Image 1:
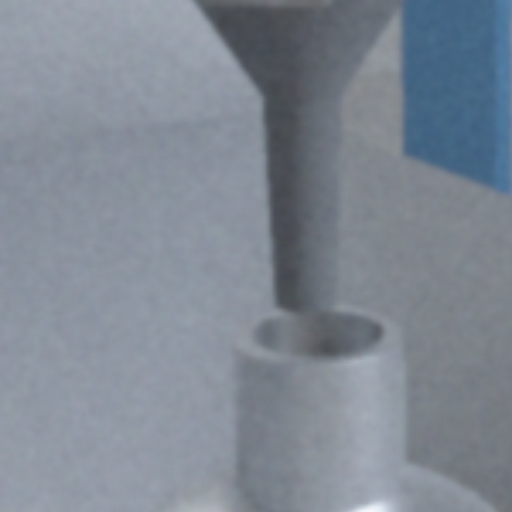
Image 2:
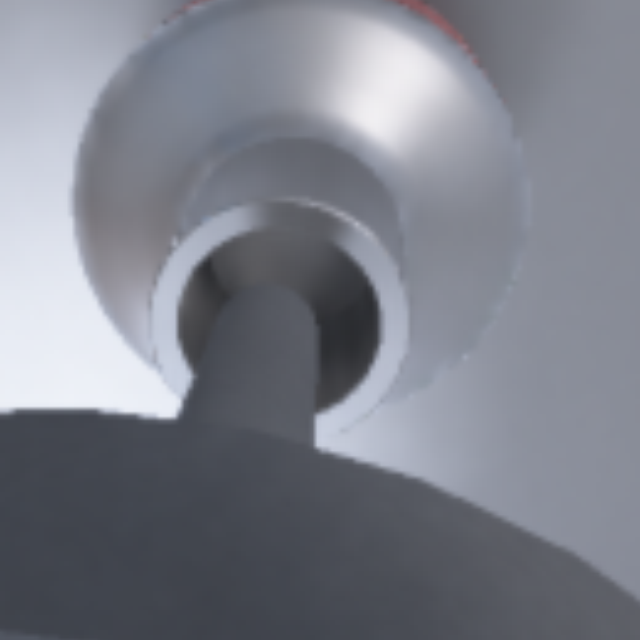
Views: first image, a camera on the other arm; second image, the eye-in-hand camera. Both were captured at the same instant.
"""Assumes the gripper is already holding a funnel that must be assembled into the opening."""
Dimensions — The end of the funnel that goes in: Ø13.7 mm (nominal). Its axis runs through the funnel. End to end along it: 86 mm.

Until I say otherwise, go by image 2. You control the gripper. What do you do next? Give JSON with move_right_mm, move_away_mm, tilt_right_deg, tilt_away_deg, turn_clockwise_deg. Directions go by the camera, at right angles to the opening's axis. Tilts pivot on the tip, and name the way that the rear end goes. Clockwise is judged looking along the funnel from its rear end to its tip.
{"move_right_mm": 1.2, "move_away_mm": 1.7, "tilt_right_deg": 0, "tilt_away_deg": 0, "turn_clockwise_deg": 0}
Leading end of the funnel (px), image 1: (305, 302)
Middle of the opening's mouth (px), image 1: (317, 332)
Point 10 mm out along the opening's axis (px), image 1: (316, 278)
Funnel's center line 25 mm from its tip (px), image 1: (303, 165)
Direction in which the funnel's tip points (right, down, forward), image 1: [0.02, 0.98, 0.18]
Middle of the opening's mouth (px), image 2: (279, 325)
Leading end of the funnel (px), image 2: (266, 331)
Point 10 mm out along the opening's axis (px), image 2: (271, 365)
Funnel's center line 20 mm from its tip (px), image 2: (246, 426)
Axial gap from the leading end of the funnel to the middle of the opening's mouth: 5.8 mm
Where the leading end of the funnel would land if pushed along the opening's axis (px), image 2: (271, 309)
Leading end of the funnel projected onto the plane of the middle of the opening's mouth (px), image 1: (306, 333)
